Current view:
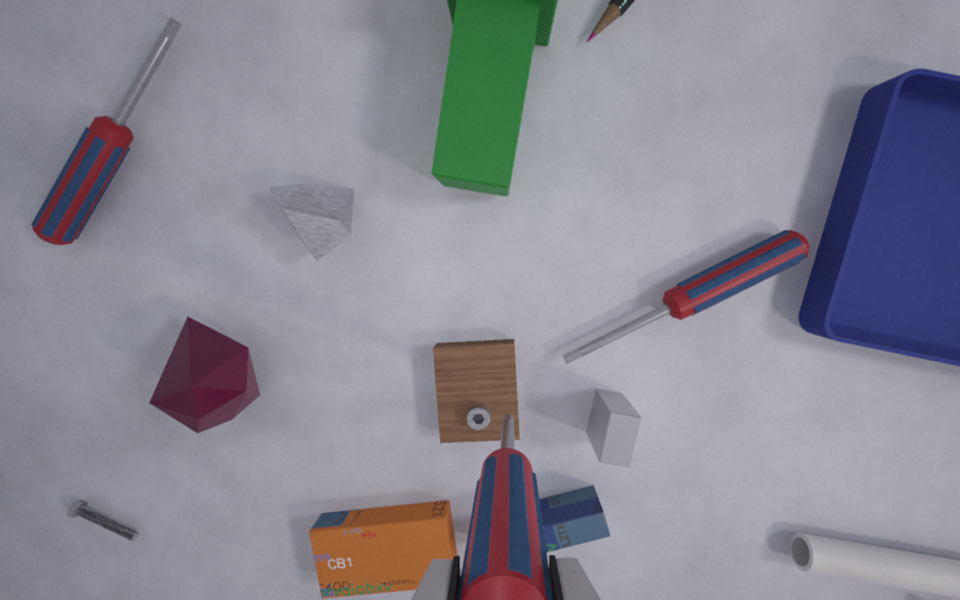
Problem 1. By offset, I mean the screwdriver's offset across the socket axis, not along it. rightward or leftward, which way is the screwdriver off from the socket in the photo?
rightward
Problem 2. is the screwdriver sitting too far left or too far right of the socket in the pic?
too far right
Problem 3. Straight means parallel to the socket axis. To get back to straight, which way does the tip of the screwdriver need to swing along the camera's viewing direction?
Toward the camera
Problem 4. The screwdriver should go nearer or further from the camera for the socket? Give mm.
Further, 10.6 mm.
